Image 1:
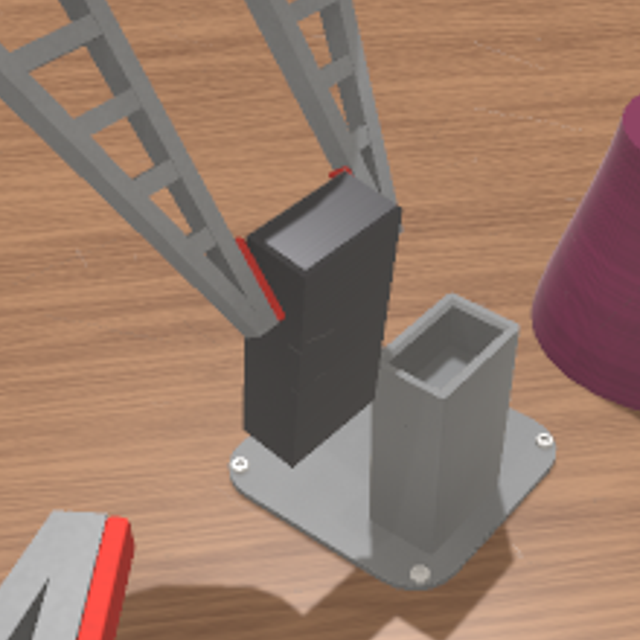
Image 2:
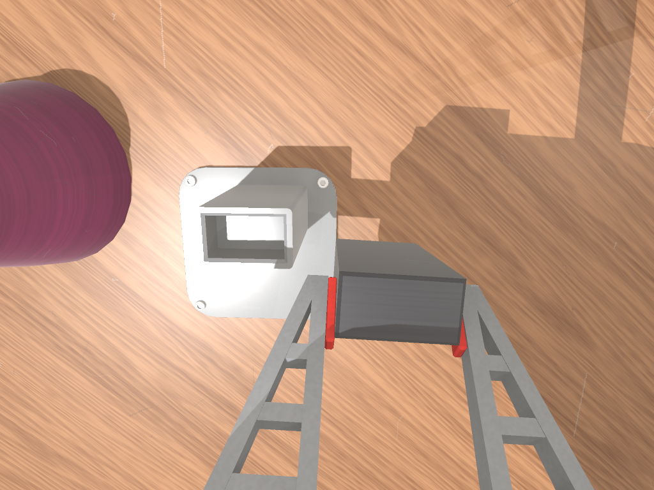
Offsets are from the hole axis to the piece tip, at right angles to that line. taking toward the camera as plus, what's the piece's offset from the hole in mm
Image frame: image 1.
+28.4 mm

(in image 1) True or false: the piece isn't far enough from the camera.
True

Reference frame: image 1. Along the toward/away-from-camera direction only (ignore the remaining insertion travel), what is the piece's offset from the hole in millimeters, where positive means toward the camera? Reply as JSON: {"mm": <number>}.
{"mm": 28.4}

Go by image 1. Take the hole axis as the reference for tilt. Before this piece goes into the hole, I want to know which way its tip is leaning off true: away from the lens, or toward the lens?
Away from the lens

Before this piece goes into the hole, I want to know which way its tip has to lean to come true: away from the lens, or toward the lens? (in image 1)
Toward the lens

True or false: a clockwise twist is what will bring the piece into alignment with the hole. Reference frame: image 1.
False

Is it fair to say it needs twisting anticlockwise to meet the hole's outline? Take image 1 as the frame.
Yes

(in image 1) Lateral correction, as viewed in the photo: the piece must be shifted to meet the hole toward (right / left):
Right

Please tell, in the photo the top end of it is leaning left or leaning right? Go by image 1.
right

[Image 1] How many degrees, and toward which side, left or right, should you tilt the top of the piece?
4.7 degrees, left

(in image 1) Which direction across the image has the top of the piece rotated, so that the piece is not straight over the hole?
Right
